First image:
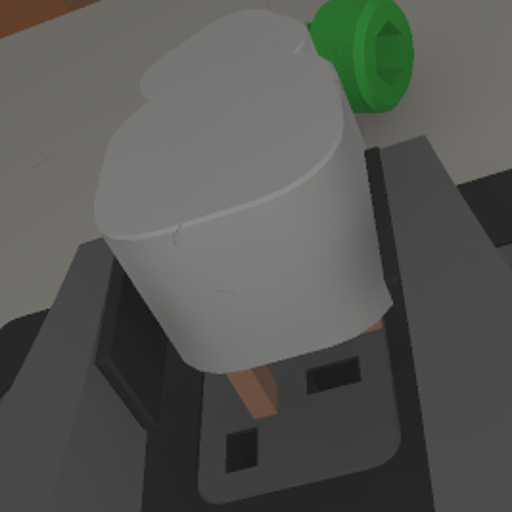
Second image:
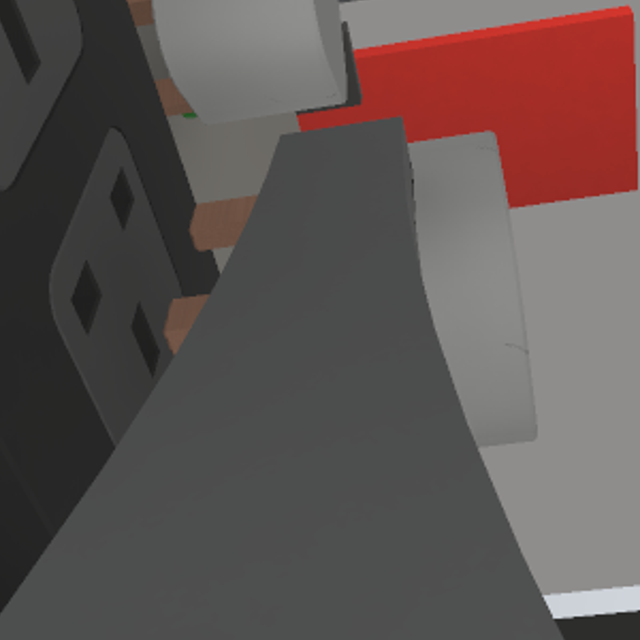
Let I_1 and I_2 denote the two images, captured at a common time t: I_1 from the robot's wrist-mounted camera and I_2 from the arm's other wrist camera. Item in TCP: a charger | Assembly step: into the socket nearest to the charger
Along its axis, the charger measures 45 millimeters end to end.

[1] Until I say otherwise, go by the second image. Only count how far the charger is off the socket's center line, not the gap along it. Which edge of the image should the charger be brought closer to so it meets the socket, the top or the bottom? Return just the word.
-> top
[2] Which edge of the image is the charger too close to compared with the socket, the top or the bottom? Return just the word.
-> bottom
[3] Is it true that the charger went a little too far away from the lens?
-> Yes
